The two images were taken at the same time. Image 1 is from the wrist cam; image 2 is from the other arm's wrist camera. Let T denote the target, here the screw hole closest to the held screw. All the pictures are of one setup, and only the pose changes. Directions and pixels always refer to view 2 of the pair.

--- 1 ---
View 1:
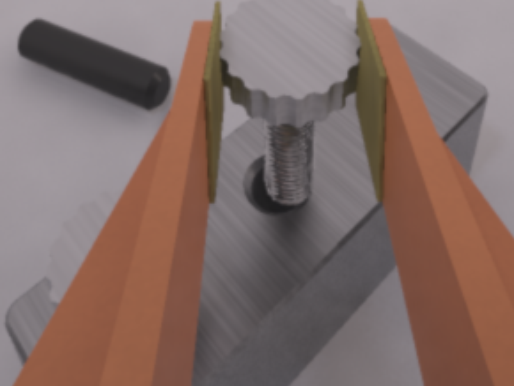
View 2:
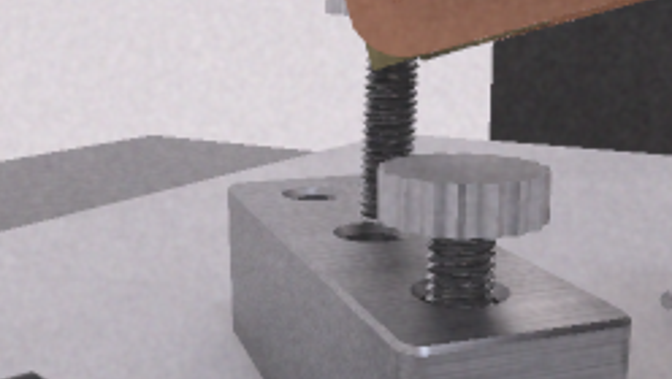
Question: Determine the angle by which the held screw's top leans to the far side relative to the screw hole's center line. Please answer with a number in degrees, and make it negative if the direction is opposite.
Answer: -1
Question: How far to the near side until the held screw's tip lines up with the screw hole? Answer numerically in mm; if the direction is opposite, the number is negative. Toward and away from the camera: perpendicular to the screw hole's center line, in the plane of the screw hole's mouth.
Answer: 1.7
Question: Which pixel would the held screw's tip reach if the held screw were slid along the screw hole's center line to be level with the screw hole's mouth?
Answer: (384, 229)

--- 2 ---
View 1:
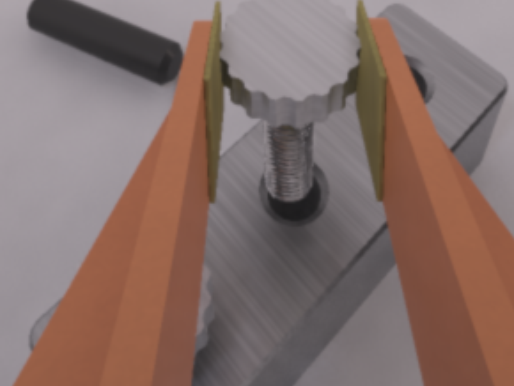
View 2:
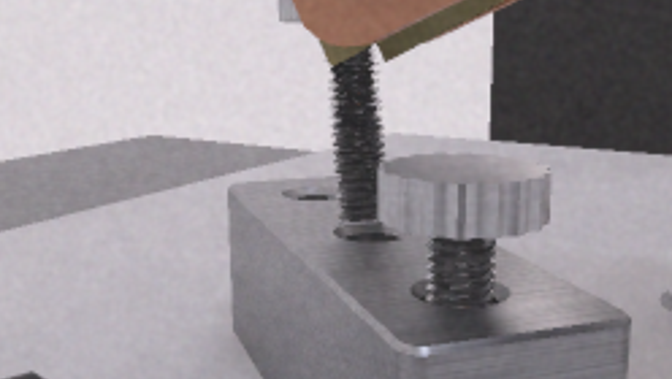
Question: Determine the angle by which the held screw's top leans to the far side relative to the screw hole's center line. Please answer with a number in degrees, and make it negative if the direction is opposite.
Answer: 3
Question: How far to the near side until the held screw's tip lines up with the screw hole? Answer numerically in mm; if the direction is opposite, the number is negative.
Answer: -0.5
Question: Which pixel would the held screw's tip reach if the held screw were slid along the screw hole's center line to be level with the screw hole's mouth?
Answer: (364, 232)

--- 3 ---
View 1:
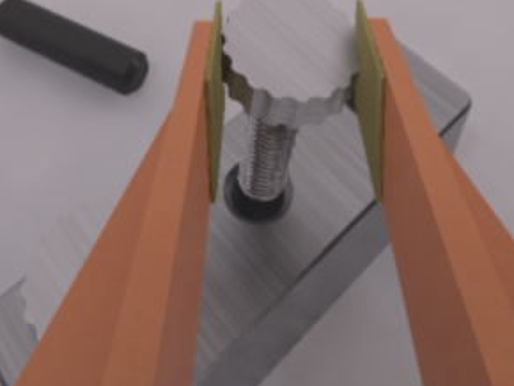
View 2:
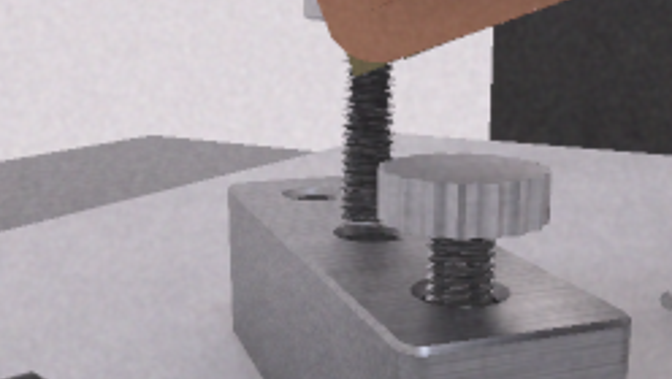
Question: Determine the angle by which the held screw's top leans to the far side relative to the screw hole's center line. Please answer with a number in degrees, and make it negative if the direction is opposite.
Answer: 4
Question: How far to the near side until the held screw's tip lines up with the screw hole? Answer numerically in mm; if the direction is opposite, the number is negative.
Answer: 1.2
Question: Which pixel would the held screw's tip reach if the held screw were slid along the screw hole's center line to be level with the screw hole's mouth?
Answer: (365, 230)

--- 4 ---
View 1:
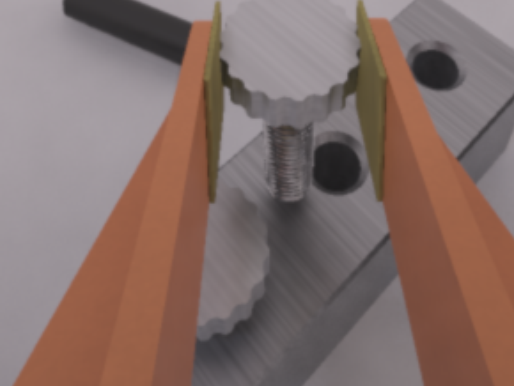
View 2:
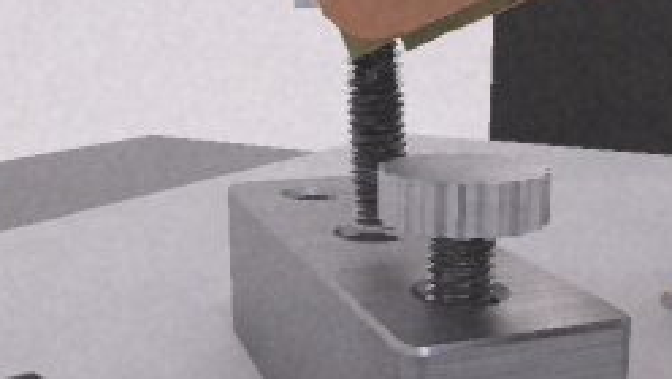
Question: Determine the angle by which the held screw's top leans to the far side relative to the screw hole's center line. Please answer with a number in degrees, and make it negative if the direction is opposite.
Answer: 1
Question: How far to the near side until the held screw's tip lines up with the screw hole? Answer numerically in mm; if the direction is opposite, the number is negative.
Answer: -11.8
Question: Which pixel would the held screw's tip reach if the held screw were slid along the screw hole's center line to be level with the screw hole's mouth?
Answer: (382, 249)

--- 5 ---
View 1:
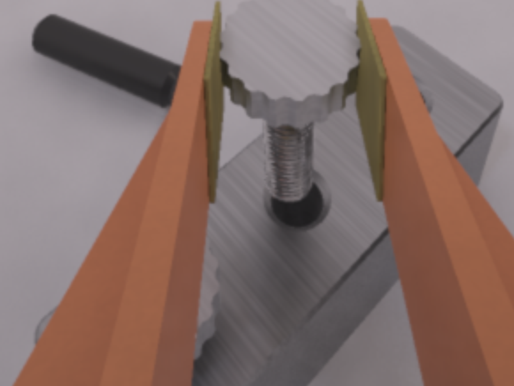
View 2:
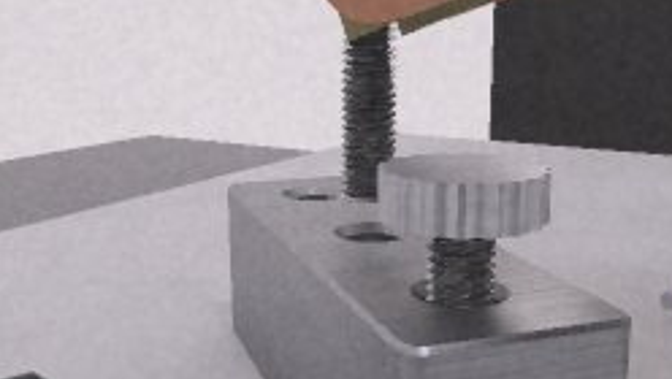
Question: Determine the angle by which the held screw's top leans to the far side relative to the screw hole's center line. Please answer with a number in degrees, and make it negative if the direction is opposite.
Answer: 0
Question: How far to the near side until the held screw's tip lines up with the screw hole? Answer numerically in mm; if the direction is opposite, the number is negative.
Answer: -1.7
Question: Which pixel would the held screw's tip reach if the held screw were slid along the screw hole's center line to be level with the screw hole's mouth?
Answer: (368, 234)
